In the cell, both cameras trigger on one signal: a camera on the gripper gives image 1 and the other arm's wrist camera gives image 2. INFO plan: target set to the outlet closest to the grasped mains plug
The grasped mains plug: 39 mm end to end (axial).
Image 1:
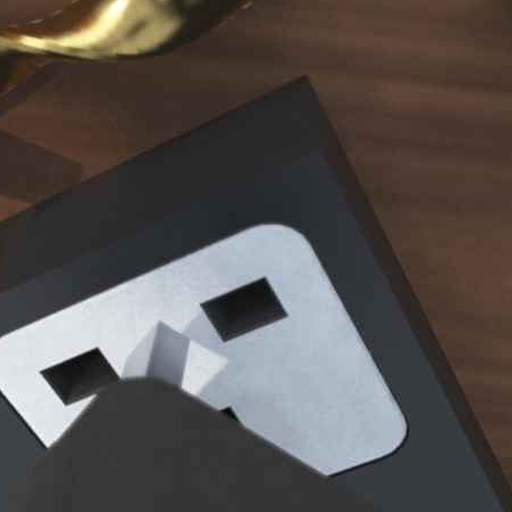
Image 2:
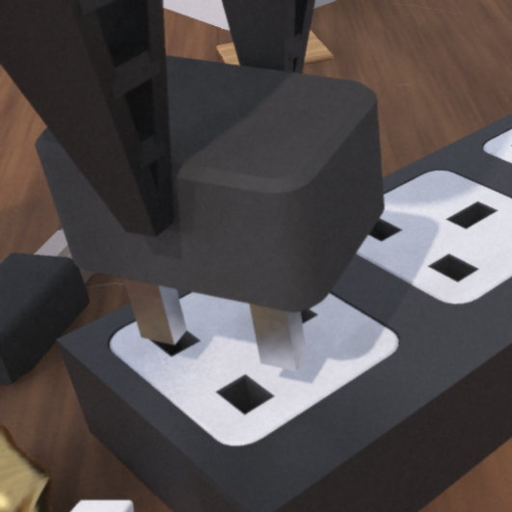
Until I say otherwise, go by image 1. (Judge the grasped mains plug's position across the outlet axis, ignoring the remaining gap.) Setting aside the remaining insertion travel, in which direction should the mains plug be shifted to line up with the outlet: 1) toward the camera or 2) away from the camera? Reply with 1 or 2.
1

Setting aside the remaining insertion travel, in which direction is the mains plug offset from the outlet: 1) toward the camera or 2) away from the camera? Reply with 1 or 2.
2

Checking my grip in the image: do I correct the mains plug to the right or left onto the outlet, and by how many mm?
Right, 2.4 mm

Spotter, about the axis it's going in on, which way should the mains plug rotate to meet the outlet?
Clockwise

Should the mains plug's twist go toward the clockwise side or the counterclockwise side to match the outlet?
clockwise

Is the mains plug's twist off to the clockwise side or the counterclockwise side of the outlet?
counterclockwise

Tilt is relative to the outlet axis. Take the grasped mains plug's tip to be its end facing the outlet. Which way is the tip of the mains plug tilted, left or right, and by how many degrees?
Right, 3.2 degrees
